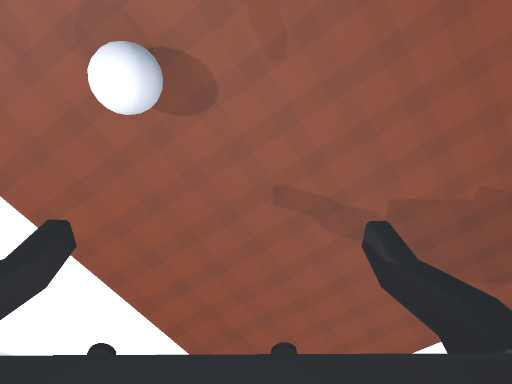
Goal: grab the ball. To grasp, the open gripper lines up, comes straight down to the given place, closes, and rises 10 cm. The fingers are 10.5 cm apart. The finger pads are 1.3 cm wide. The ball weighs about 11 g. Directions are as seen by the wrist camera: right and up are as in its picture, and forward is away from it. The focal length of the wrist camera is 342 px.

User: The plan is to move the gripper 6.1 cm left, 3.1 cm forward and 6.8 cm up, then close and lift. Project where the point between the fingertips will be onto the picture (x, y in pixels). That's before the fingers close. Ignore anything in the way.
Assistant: (93, 77)

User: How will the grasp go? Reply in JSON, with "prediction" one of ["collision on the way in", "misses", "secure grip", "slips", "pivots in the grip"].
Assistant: {"prediction": "secure grip"}
